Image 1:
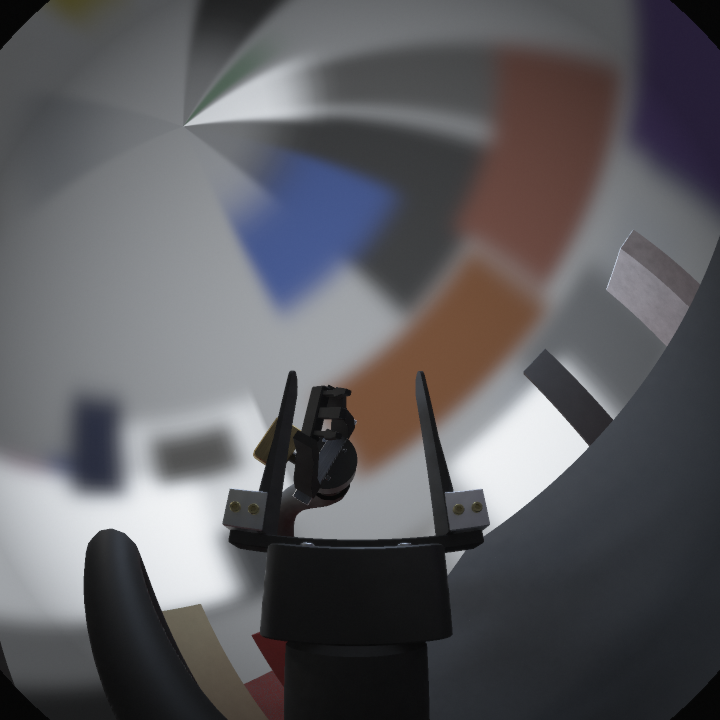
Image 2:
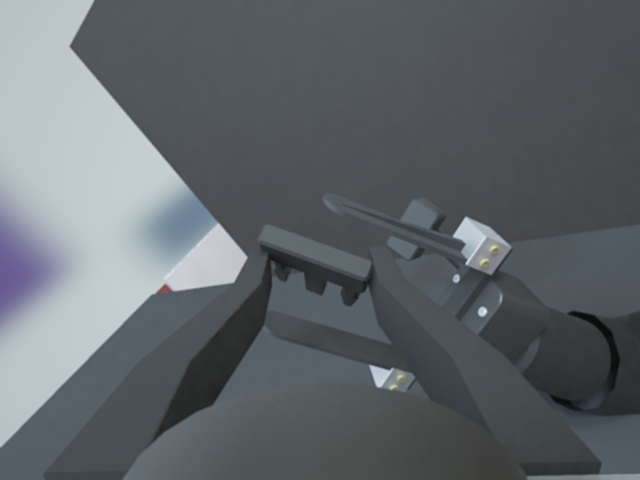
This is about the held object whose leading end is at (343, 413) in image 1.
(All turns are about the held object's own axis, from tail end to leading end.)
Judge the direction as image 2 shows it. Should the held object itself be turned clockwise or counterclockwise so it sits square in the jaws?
counterclockwise

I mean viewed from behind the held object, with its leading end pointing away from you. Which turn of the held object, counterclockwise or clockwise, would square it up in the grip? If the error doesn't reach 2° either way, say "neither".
counterclockwise

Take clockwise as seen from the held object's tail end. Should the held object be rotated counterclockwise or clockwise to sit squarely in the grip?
counterclockwise
